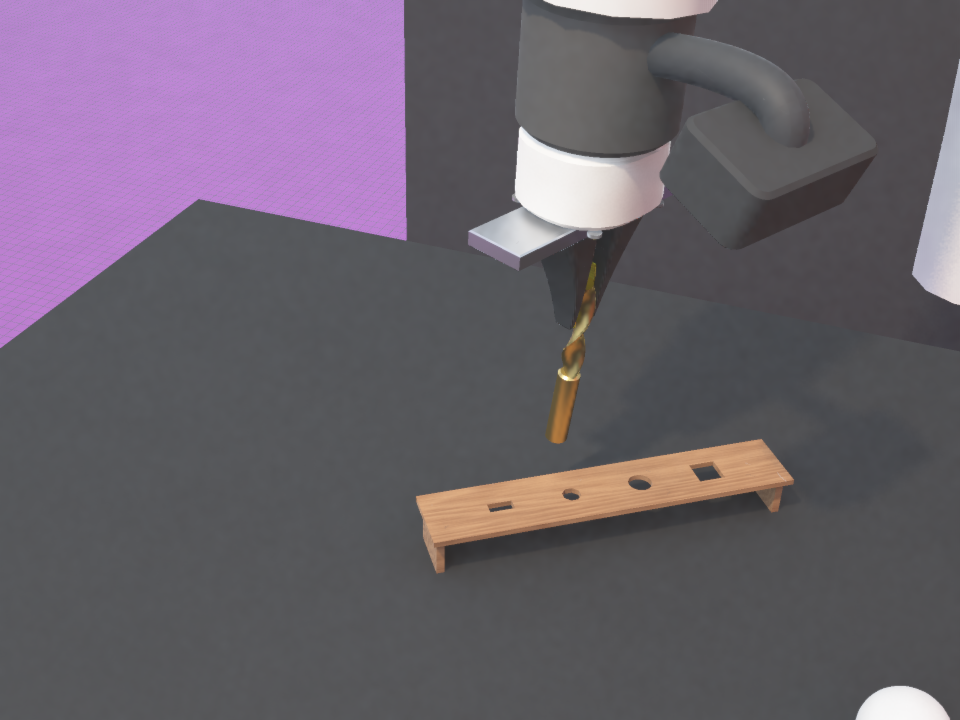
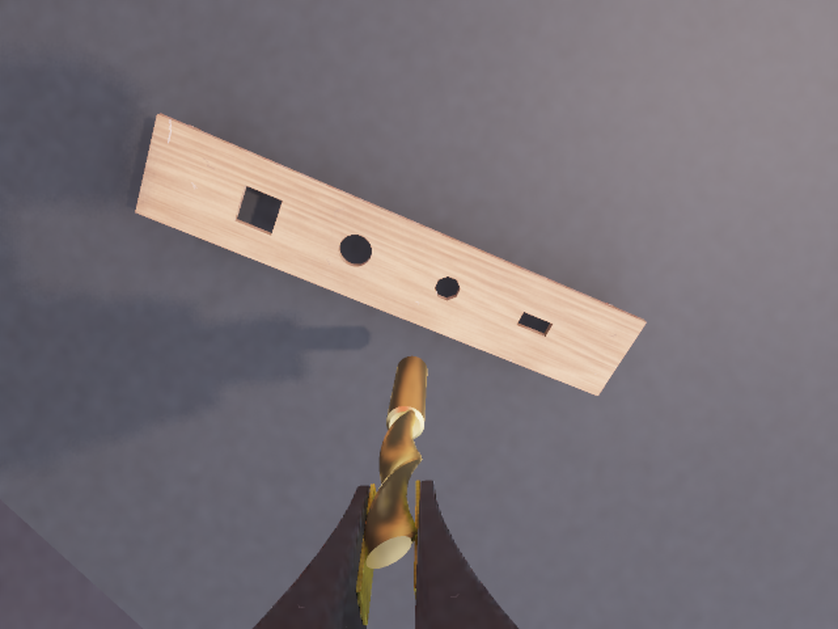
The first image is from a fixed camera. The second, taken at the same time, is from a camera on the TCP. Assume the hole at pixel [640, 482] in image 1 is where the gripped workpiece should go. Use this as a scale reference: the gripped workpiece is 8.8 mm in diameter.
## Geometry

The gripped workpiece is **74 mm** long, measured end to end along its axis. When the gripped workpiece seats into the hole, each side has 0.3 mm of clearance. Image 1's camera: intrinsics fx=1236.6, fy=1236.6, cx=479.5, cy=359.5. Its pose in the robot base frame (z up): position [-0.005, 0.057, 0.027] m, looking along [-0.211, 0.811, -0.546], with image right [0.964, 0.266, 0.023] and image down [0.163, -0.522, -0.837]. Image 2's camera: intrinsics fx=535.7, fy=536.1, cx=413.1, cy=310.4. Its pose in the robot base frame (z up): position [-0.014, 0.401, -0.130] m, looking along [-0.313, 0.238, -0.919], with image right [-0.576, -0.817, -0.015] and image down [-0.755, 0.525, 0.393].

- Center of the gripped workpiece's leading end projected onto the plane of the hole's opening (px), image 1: (554, 458)
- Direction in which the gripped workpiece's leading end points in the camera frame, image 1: [-0.12, 0.79, 0.60]
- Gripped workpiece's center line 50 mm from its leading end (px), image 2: (399, 466)
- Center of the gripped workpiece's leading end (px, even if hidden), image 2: (412, 369)
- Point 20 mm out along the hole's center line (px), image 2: (346, 274)
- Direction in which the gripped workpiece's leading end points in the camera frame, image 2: [0.05, -0.28, 0.96]
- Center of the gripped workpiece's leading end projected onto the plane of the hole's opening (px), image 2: (412, 352)
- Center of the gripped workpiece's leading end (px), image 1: (555, 437)
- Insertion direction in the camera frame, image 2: [0.02, -0.39, 0.92]

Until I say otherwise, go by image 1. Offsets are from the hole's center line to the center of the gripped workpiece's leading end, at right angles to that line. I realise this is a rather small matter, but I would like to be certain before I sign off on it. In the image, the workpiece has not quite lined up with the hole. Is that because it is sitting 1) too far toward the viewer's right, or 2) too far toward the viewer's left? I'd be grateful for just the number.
2
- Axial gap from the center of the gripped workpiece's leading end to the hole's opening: 10 mm
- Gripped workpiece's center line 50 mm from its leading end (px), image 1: (577, 336)
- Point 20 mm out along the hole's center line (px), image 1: (645, 441)

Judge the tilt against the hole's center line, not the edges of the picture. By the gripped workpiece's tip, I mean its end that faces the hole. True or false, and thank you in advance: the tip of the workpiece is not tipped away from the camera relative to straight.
False

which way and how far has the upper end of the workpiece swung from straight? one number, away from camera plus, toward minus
-3°

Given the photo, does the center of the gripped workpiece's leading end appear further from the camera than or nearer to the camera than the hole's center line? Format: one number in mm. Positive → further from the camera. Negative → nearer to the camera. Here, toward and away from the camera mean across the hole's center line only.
10
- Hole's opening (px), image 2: (355, 250)

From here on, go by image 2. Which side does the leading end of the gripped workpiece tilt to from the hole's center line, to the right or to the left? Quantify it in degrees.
Right, 3°

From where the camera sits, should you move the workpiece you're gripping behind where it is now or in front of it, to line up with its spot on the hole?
In front
